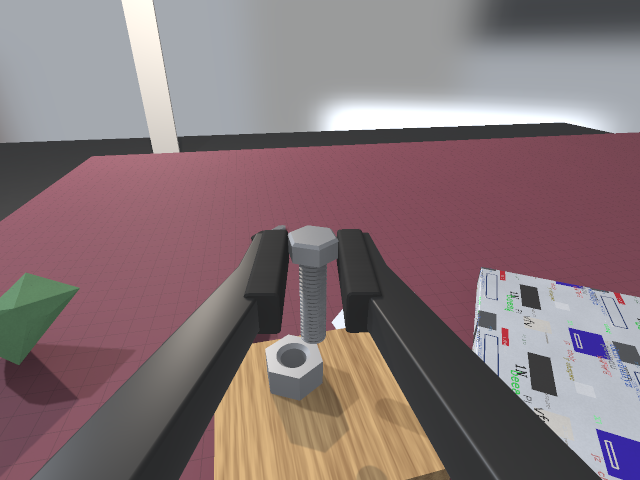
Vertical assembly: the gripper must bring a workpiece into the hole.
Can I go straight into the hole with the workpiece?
No. Move the workpiece 8.0 mm left and 1.7 mm farther from the camera. Then push it straight in.
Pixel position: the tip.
x=313, y=335
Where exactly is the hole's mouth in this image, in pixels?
x=293, y=354
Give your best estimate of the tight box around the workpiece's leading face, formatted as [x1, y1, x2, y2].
[300, 327, 325, 344]
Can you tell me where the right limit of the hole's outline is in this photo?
x=306, y=354
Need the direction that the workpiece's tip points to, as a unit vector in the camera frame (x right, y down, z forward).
[0.00, 0.89, 0.46]
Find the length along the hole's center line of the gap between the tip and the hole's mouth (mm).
11.1
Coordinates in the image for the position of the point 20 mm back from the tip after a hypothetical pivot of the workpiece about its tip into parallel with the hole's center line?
x=313, y=293
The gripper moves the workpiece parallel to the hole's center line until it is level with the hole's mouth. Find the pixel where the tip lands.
x=313, y=357
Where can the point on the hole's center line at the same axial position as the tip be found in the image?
x=292, y=333
